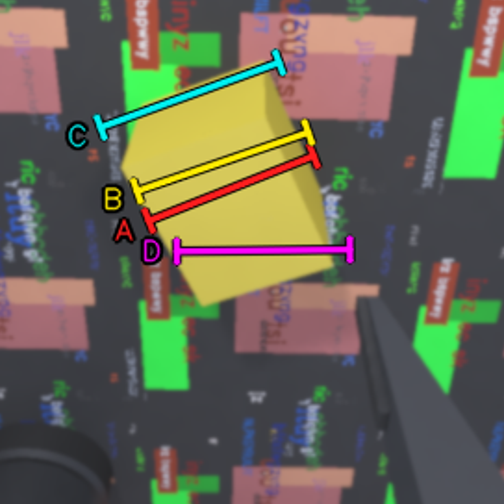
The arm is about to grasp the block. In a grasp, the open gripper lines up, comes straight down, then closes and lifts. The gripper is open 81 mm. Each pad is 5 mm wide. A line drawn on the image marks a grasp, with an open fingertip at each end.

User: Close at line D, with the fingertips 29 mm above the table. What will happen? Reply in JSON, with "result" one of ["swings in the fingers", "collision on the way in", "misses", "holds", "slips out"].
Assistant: {"result": "slips out"}
